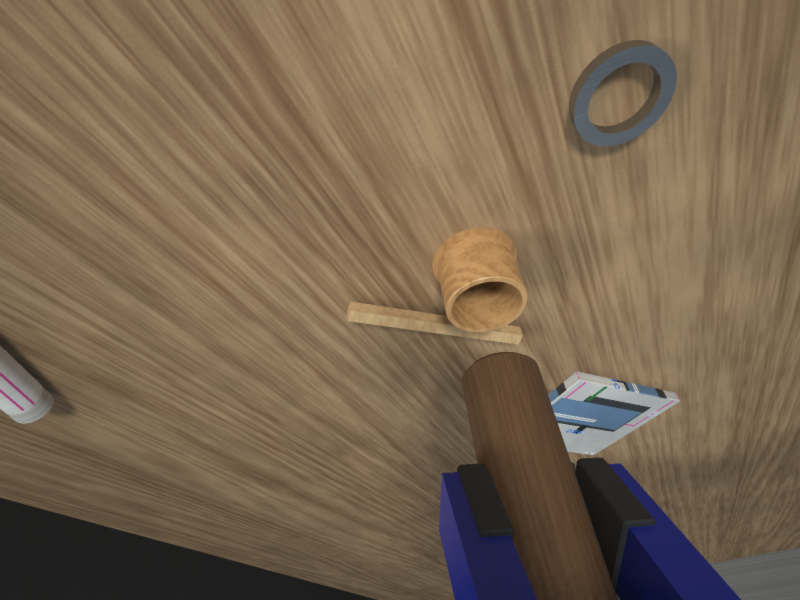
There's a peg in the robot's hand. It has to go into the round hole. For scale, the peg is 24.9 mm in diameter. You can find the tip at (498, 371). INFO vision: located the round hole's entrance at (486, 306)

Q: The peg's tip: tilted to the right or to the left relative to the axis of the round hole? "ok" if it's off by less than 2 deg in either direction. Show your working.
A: Tip at (498, 371)
50 mm back along its center line: (542, 537)
If it were straight, that would be at (543, 537)
The difference has a component of 0.1 px to the left
At about 4.07 px/mm, that's 0.1 / 4.07 = 0.0 mm
Its tail end leans asin(0.0 / 50) = 0° that way
Answer: ok

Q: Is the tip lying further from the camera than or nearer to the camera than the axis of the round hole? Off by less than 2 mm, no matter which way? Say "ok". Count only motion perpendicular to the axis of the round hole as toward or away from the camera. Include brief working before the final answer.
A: Tip at (498, 371), round hole at (486, 306)
Gap along the axis ≈ 38.4 mm
Pushed straight in, it lands at (476, 287)
Its miss has a component of 21.8 px nearer to the camera
Scale that way ≈ 1.69 px/mm
Offset = 21.8 / 1.69 = 12.9 mm
Answer: nearer

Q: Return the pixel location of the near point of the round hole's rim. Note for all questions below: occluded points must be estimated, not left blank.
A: (480, 283)

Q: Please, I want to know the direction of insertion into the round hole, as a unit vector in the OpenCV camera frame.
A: [-0.08, -0.74, 0.67]

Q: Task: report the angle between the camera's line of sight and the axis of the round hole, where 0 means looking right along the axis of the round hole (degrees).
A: 50 deg

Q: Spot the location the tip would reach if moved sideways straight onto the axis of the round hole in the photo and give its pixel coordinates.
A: (509, 389)
